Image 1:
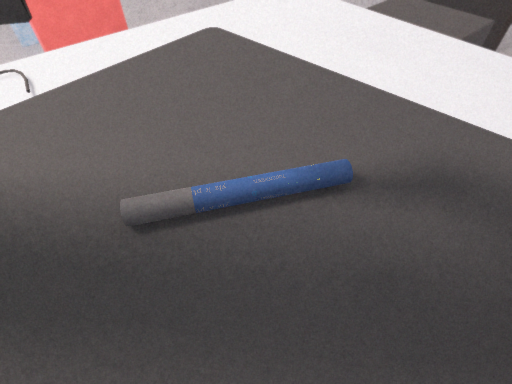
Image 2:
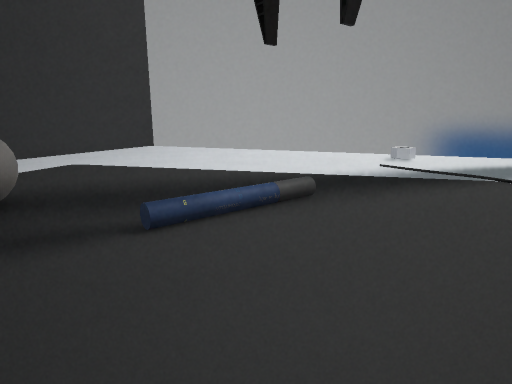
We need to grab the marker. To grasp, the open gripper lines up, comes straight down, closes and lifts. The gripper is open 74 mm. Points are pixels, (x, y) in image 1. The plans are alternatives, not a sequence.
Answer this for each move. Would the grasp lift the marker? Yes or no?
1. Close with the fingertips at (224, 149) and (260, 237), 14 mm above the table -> No
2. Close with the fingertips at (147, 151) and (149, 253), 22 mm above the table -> No
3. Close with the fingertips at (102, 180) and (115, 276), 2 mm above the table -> No
